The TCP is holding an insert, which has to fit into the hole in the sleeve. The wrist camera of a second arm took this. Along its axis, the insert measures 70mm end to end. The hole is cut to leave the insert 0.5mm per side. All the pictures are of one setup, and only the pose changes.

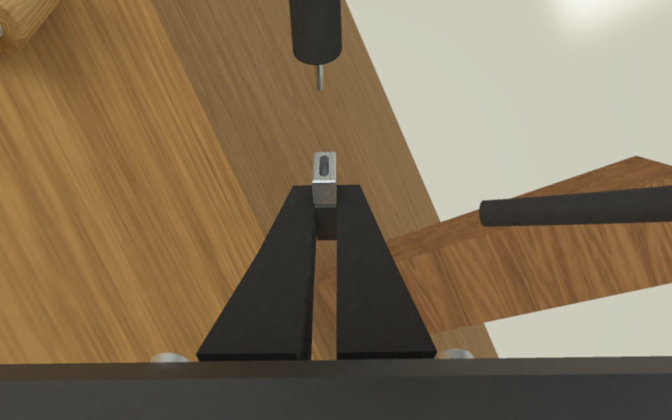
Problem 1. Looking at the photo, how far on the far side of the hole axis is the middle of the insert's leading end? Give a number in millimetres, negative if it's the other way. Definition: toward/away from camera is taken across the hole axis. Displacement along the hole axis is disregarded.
0.0

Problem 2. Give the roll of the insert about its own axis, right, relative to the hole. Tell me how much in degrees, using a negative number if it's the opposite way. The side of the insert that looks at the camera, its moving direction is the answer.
0
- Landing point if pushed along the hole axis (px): (324, 165)
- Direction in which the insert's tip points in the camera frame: [0.02, 0.67, 0.74]

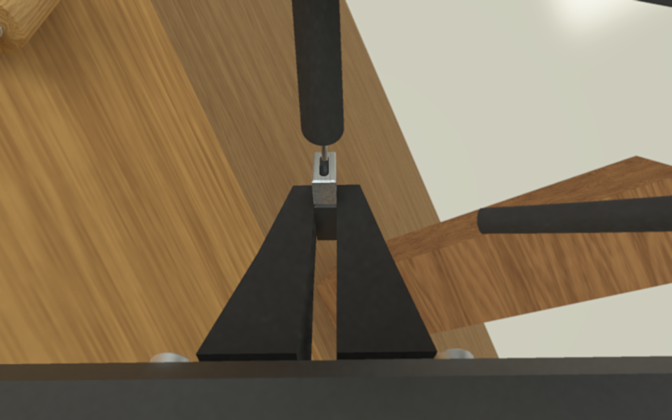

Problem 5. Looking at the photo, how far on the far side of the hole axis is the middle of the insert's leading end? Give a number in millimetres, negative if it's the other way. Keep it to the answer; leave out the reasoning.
-2.6

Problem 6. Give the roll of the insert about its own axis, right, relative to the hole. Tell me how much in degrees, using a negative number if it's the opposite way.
6
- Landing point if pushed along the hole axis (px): (325, 172)
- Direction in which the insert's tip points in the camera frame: [0.02, 0.67, 0.74]

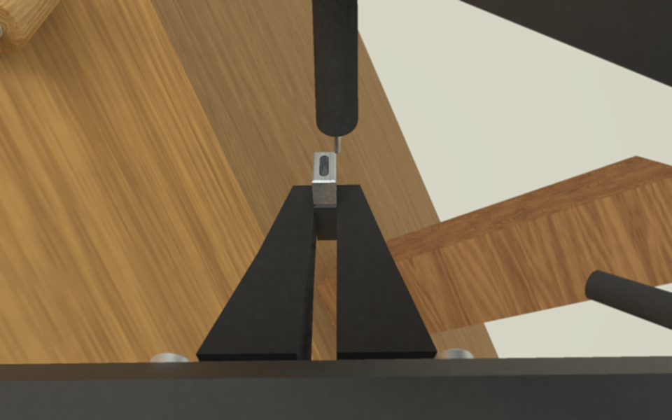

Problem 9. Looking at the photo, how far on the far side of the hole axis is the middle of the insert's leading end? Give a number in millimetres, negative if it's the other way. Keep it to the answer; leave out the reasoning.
-0.5

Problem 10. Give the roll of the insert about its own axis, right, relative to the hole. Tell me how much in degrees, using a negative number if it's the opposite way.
-3
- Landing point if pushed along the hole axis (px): (338, 166)
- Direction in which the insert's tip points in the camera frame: [0.02, 0.70, 0.71]

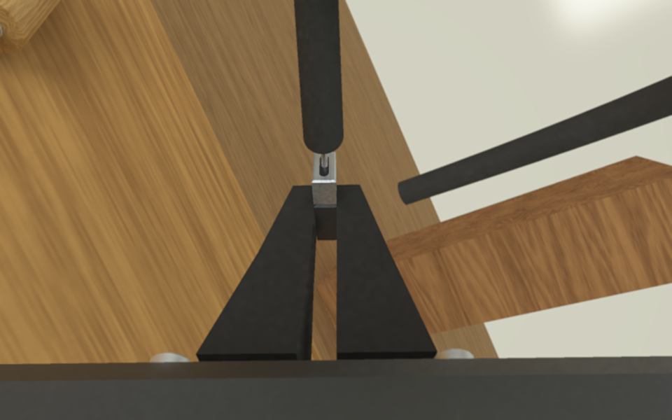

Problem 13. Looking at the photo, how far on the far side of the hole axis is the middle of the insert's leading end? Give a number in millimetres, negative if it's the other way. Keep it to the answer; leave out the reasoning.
0.1

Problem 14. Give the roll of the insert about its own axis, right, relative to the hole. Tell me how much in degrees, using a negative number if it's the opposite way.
0
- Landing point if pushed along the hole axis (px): (325, 165)
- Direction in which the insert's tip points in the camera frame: [0.02, 0.67, 0.74]

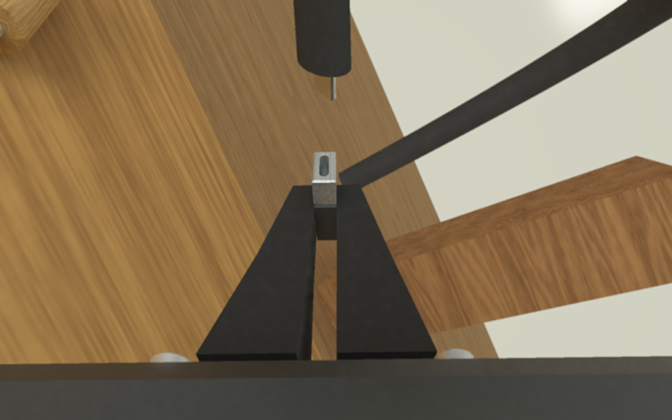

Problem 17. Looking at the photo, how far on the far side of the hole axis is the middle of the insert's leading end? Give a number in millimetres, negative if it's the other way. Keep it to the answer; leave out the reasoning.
1.5

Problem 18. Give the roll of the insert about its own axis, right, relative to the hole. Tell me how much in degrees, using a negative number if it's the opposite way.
35
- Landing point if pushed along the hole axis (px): (328, 161)
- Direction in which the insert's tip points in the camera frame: [0.02, 0.67, 0.74]

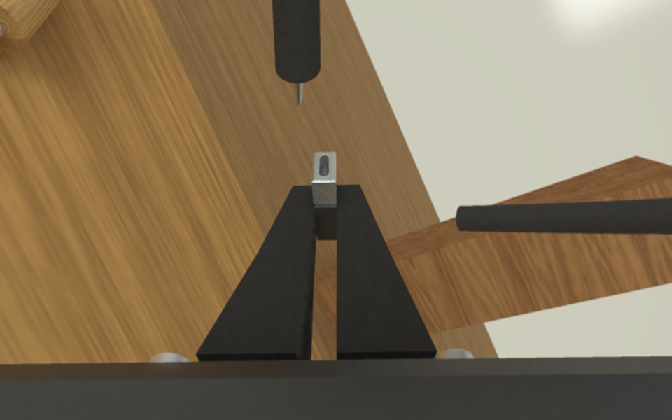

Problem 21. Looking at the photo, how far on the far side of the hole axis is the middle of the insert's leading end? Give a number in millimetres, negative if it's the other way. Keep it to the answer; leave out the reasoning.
4.1

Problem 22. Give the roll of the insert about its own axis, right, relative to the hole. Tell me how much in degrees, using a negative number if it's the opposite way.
0
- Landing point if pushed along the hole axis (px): (305, 156)
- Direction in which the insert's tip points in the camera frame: [-0.05, 0.67, 0.74]

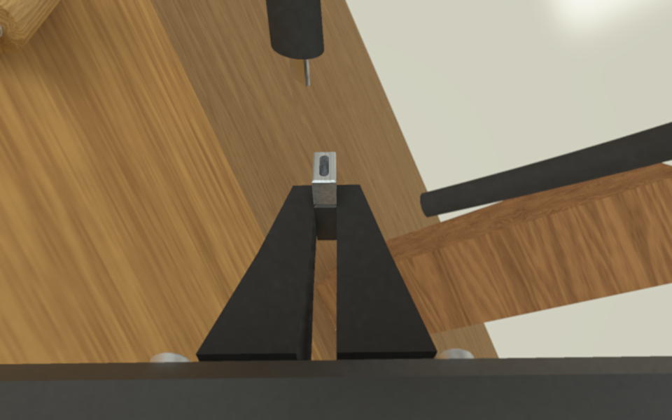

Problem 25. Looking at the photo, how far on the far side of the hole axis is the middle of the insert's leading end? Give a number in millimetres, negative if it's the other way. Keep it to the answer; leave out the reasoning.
2.8

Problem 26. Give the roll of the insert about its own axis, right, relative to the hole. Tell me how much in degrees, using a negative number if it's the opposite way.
33
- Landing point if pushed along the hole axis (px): (308, 159)
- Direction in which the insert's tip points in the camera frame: [0.02, 0.70, 0.71]

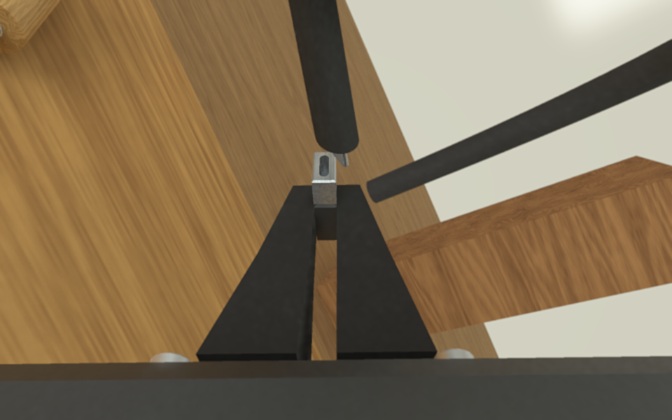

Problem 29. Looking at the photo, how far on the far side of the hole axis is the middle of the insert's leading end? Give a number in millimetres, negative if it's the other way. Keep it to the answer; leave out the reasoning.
0.2

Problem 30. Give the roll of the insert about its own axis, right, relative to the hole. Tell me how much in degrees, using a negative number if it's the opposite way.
27
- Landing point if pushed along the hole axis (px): (340, 164)
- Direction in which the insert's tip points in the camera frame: [0.14, 0.66, 0.74]
